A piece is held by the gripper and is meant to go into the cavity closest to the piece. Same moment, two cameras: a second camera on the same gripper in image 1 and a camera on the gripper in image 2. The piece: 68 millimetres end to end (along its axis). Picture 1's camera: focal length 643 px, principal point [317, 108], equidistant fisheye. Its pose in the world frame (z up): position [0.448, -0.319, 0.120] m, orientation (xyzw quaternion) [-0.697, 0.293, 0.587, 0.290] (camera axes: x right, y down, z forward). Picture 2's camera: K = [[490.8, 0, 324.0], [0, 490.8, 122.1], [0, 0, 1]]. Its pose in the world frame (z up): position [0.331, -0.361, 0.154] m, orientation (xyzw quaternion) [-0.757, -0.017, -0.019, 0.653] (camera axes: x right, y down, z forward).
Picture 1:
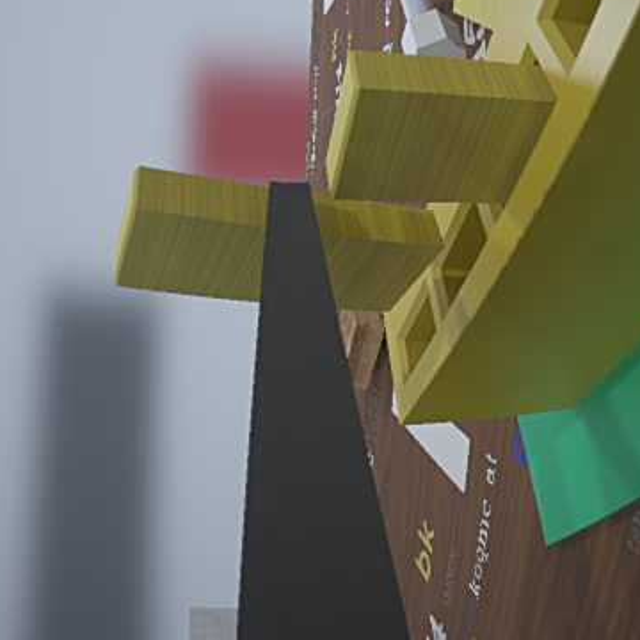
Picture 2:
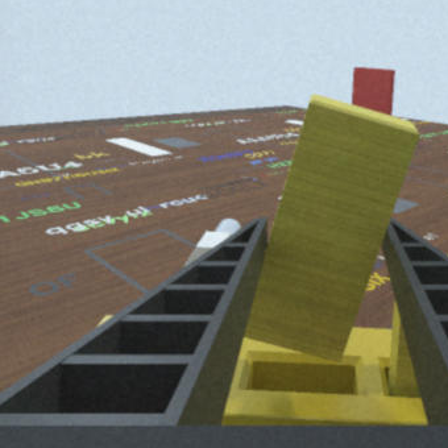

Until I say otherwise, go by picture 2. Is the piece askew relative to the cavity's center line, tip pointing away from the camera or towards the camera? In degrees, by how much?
5° away
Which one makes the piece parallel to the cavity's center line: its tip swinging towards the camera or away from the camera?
Towards
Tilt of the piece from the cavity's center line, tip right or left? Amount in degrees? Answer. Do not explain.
13° left
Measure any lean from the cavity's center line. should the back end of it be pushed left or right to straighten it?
left
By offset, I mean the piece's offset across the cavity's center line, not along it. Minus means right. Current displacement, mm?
3.7 mm
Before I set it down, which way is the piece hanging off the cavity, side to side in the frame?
Left
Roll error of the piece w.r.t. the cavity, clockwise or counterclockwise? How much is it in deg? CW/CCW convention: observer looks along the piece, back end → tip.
0°
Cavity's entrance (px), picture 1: [455, 255]
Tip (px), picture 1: [413, 263]
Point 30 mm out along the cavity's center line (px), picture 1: [332, 254]
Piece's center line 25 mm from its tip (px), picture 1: [316, 254]
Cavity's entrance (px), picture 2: [303, 371]
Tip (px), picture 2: [291, 339]
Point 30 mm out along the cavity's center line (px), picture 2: [308, 272]
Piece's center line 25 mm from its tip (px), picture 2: [316, 261]
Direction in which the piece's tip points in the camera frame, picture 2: [-0.28, 0.94, 0.21]
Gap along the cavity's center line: 9.8 mm
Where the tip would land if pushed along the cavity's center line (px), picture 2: [290, 370]
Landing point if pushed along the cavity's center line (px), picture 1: [451, 263]
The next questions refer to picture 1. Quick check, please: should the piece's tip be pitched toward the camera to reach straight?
Yes
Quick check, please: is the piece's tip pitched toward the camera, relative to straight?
No
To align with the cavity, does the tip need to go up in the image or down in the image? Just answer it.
Up
